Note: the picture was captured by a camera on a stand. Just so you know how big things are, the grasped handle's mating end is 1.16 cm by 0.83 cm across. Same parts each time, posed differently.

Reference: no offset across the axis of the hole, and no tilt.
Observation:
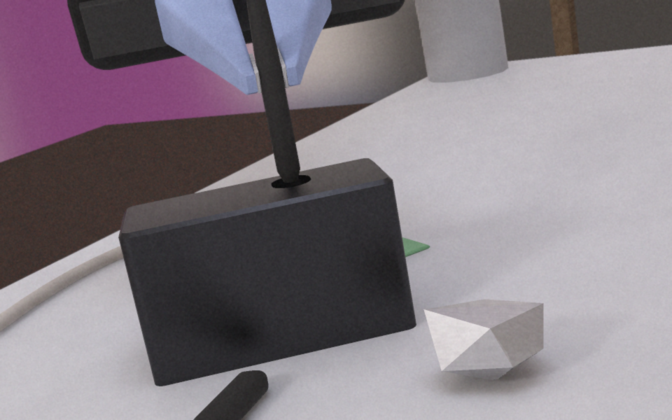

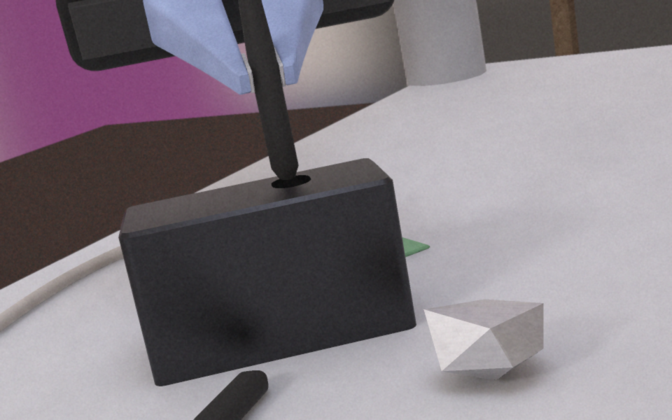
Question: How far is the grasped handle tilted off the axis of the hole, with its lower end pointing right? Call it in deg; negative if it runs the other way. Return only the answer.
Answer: 1
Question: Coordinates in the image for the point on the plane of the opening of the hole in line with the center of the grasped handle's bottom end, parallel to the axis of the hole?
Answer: [287, 181]
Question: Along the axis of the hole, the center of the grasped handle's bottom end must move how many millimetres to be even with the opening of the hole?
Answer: 2 mm

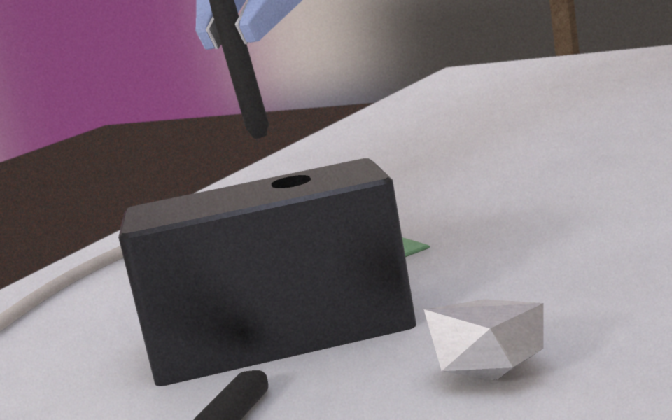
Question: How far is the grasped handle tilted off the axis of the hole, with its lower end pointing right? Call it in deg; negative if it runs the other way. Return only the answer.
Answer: 4
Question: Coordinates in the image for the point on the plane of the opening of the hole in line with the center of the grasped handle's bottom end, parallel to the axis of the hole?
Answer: [270, 186]
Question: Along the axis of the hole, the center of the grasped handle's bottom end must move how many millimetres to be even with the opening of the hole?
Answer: 19 mm
